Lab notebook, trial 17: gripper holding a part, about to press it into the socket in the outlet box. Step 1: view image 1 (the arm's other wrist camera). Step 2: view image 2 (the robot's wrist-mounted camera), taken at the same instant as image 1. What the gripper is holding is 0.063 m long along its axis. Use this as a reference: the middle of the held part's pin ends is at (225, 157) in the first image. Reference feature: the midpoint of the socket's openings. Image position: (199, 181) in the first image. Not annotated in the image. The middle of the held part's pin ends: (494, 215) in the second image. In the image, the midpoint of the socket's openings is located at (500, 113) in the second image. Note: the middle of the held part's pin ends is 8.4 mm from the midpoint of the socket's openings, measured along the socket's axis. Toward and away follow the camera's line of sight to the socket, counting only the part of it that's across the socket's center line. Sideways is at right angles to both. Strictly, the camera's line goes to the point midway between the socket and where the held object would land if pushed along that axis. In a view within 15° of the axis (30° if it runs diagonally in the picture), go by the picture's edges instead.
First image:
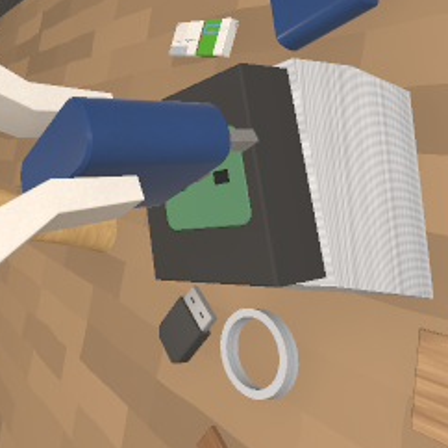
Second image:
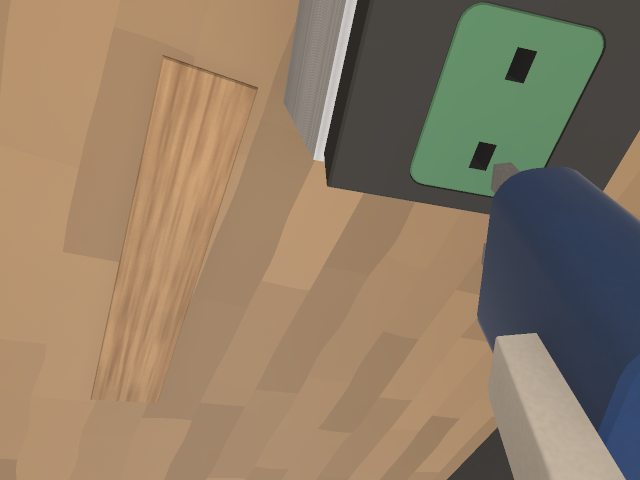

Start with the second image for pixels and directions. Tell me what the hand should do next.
Roll the part 17 deg clockwise, as seen from its tail end. Move the part 17 mm to the right and 16 mm toward the viewer. Then push it straight in.
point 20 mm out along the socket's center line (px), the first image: (155, 183)
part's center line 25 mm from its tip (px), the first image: (164, 158)
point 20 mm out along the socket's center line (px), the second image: (537, 143)
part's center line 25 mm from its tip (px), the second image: (538, 275)
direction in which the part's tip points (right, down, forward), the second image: [-0.02, -0.53, 0.84]
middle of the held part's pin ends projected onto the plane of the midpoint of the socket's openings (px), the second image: (483, 199)
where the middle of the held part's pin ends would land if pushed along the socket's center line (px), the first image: (244, 157)
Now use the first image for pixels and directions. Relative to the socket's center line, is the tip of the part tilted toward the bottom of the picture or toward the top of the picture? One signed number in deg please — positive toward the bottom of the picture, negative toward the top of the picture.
0
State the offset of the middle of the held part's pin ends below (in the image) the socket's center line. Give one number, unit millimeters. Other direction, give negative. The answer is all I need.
-8
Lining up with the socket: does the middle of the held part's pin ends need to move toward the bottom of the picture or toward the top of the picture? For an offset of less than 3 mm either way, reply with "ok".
down
